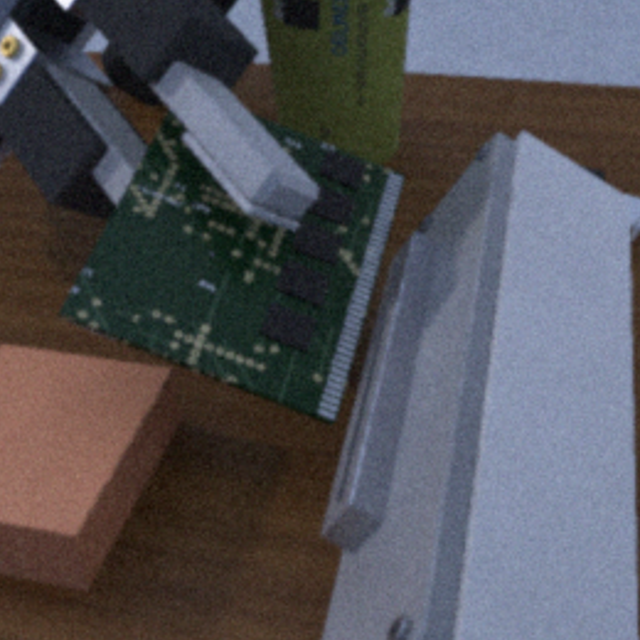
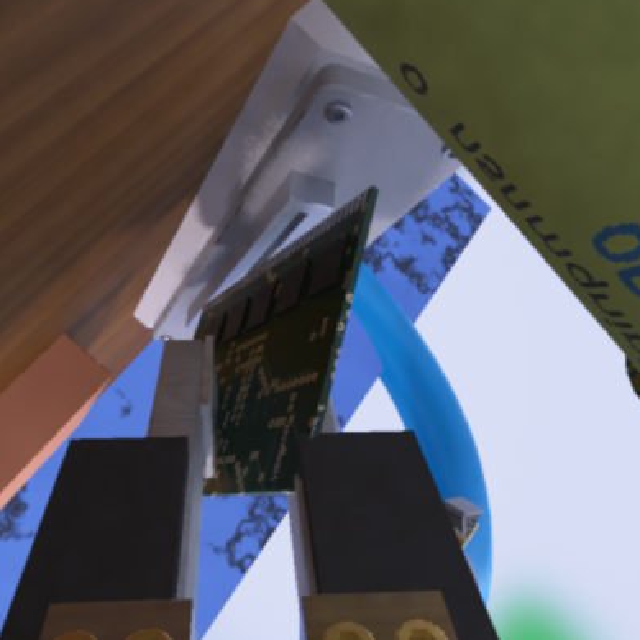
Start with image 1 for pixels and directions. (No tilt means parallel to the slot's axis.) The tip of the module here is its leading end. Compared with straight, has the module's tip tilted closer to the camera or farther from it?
Closer to the camera.
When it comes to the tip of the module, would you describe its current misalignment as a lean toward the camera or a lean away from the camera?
Toward
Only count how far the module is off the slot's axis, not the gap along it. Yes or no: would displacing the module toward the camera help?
Yes
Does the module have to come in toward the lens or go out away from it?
in
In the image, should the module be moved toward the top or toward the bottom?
Bottom
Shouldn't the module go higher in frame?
No
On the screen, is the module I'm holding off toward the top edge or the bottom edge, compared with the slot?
top
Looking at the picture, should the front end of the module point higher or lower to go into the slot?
lower
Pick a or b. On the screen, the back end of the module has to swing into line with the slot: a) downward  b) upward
b
